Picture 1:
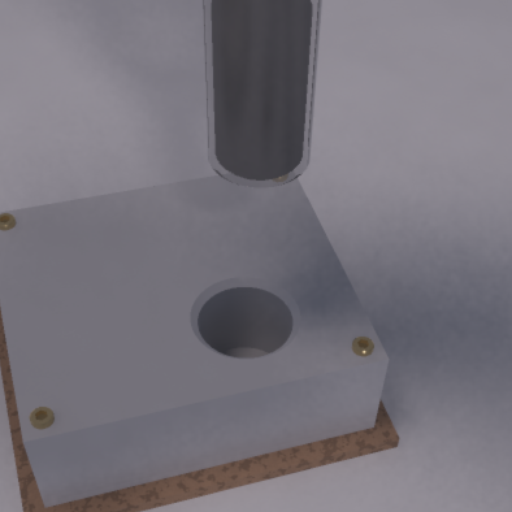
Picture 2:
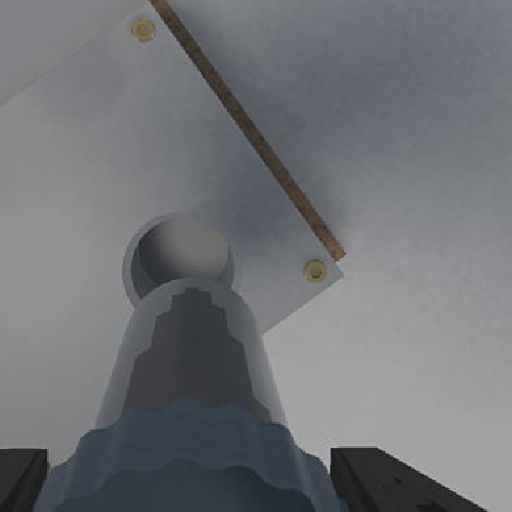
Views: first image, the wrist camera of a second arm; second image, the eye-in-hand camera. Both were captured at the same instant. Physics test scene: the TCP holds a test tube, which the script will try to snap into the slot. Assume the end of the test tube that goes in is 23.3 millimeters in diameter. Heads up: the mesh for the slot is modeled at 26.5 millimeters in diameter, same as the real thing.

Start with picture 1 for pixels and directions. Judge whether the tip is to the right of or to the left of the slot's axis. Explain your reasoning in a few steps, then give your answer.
Tip at [258, 157], slot at [245, 316]
Gap along the axis ≈ 54.3 mm
Pushed straight in, it lands at [254, 318]
Its miss has a component of 8.8 px to the right
Scale that way ≈ 3.63 px/mm
Offset = 8.8 / 3.63 = 2.4 mm
Final answer: Right
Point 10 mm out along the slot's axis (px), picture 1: [246, 291]
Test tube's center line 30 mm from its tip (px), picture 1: [261, 35]
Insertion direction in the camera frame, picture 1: [-0.04, 0.62, 0.78]
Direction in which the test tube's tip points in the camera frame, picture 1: [-0.03, 0.62, 0.78]
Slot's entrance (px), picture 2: [182, 271]
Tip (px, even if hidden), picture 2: [192, 344]
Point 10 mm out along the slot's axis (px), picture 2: [182, 281]
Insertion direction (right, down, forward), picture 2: [-0.02, -0.01, 1.00]
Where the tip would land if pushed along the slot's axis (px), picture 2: [192, 270]
